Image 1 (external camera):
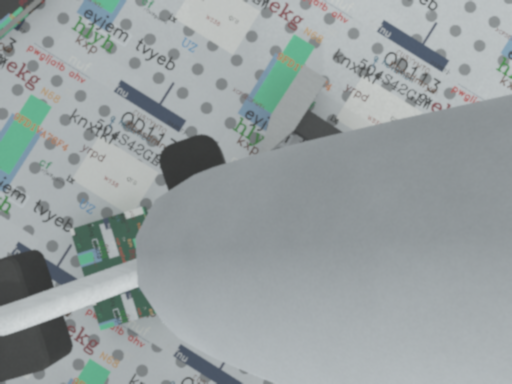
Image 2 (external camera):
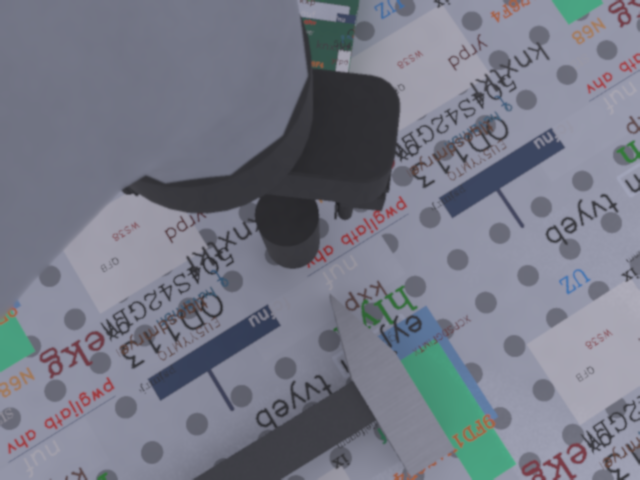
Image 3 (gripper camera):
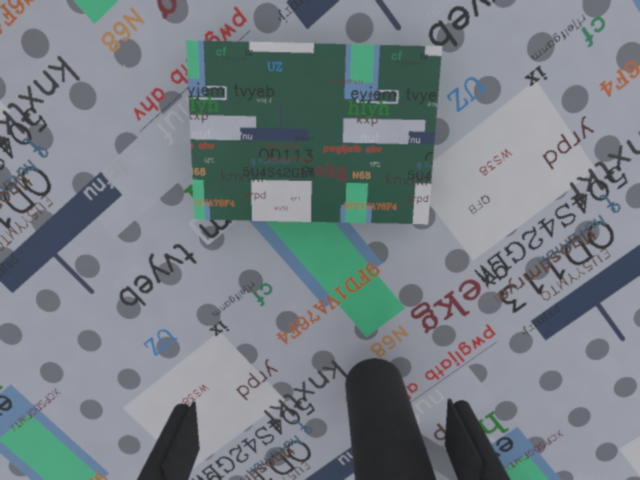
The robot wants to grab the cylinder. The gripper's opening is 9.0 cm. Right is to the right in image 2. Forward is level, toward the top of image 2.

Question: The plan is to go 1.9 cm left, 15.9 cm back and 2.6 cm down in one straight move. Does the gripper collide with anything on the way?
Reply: No
